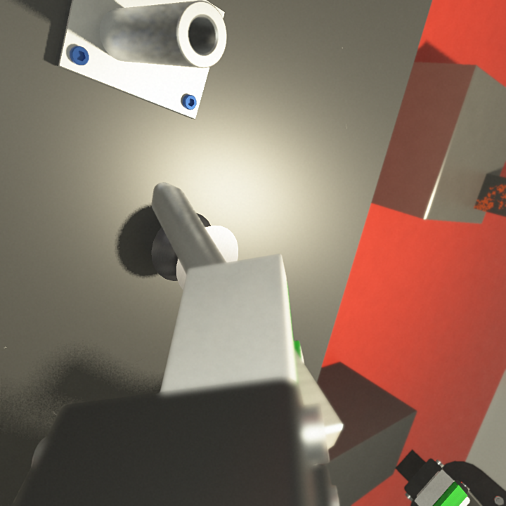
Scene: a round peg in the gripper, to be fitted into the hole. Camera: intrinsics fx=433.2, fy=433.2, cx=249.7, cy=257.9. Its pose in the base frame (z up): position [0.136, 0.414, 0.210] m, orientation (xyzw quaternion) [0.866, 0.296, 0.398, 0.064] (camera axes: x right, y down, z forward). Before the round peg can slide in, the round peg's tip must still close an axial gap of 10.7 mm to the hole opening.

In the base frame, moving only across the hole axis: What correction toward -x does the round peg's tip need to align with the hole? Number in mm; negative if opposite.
11

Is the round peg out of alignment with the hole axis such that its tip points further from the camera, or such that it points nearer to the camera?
further

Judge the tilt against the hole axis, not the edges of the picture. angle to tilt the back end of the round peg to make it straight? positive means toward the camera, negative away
-8°

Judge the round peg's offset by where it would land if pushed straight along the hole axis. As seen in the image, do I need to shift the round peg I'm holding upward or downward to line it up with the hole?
upward

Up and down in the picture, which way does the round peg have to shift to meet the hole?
Up

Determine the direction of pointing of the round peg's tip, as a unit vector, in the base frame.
[-0.08, 0.36, -0.93]

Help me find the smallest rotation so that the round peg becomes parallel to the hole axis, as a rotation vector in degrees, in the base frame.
[-21, -5, 0]

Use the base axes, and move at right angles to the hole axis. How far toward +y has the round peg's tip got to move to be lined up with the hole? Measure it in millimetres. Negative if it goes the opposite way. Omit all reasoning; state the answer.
41

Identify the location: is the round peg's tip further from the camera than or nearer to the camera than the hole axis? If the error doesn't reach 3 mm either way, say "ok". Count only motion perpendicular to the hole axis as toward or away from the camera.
nearer

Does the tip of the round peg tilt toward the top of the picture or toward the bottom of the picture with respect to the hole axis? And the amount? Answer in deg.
20 degrees up
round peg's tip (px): (162, 189)
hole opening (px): (203, 35)
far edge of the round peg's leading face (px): (170, 190)
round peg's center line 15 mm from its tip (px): (181, 224)
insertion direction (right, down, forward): [-0.65, -0.35, 0.68]
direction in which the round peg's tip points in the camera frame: [-0.44, -0.65, 0.62]
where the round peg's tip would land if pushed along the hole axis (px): (142, 180)
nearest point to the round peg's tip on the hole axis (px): (227, 35)
